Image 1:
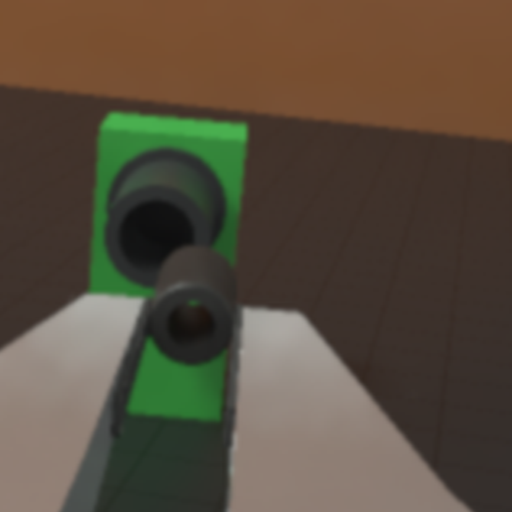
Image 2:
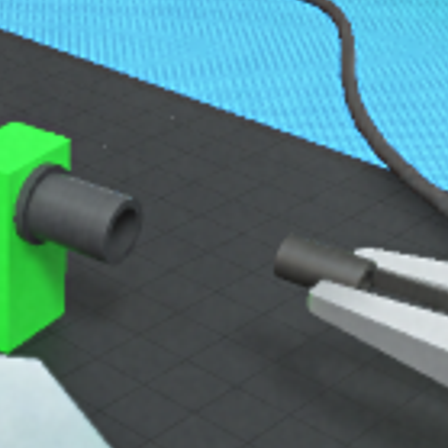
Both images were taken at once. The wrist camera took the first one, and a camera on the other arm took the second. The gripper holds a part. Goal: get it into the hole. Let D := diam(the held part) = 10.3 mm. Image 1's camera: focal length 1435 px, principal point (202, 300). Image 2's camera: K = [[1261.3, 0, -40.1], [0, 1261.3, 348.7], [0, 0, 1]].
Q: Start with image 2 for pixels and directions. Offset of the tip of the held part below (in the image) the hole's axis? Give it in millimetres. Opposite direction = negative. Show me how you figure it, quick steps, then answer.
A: Tip at (285, 255), hole at (123, 232)
Gap along the axis ≈ 38.2 mm
Pushed straight in, it lands at (142, 207)
Its miss has a component of 29.1 px toward the top of the picture
Scale that way ≈ 4.18 px/mm
Offset = 29.1 / 4.18 = 7.0 mm
Answer: -7.0
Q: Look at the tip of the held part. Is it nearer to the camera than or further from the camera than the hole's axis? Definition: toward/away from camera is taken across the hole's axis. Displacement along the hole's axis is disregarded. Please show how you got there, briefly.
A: Image 2: tip at (285, 255), hole at (123, 232)
Image 1: tip at (197, 283), hole at (156, 237)
Let g be the gap along the axis, d the offset away from image 2's camera, and s the offset downward in image 2
s ≈ -7.0 mm
In image 2 it looks 36.1 mm out along the axis: 0.89 g + 0.46 d + 0.01 s = 36.1
In image 1 it looks 7.0 mm across the axis (right is positive): 0.95 d - 0.31 s = 7.0
Solving: g = 38.0 mm, d = 5.1 mm
Answer: further
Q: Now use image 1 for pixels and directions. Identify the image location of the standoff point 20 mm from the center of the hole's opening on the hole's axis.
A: (146, 268)
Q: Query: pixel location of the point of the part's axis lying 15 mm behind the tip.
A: (192, 314)
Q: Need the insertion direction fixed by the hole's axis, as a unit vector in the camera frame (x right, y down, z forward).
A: [0.04, -0.27, 0.96]
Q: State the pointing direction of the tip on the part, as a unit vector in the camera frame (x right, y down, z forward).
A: [0.04, -0.27, 0.96]
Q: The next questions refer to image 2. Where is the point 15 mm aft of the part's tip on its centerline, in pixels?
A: (347, 276)
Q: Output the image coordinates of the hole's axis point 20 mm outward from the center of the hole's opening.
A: (195, 257)
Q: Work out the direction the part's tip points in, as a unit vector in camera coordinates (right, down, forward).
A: [-0.77, -0.34, 0.53]
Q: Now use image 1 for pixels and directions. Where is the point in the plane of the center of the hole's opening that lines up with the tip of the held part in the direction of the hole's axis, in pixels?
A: (208, 222)
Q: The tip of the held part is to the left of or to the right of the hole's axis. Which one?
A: right
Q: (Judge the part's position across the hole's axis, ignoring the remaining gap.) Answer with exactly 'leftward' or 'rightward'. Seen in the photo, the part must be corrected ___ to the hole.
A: leftward
